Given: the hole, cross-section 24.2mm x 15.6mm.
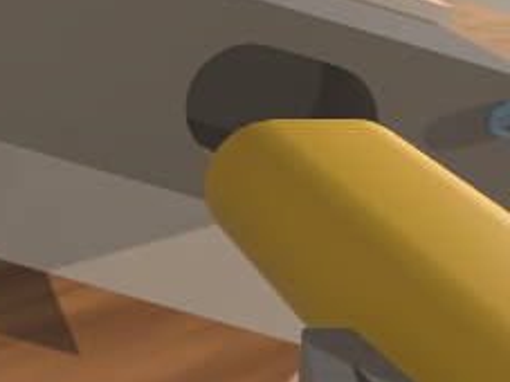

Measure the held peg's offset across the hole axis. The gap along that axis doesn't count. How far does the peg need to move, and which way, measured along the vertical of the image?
2.8 mm toward the top
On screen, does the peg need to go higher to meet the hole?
Yes
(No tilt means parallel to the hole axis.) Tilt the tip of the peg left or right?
Right
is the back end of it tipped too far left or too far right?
right
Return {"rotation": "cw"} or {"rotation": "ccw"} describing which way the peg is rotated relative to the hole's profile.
{"rotation": "ccw"}
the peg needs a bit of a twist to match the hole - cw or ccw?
cw
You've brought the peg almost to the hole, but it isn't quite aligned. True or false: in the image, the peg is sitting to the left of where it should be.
True
